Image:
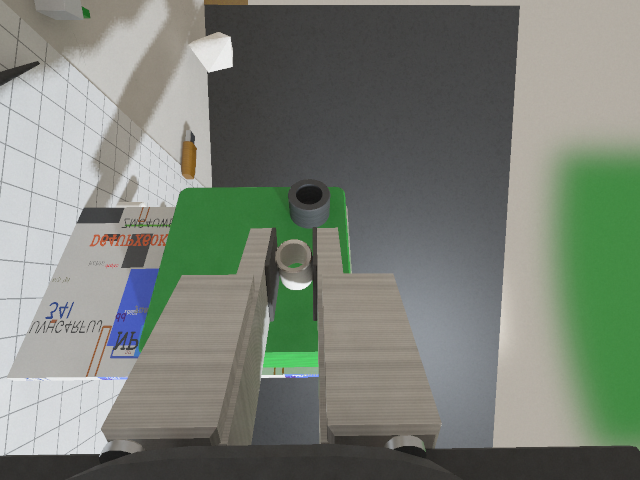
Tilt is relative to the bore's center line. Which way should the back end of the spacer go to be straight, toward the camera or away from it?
Away from the camera, by 5.4°.
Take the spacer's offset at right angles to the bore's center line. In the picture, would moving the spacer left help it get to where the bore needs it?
No
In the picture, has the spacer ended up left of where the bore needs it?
Yes
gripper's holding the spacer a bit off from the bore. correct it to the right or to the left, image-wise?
to the right
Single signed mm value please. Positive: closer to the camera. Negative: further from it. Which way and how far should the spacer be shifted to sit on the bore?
-44.2
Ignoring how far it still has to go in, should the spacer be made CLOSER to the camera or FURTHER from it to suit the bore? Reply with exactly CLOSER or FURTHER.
FURTHER
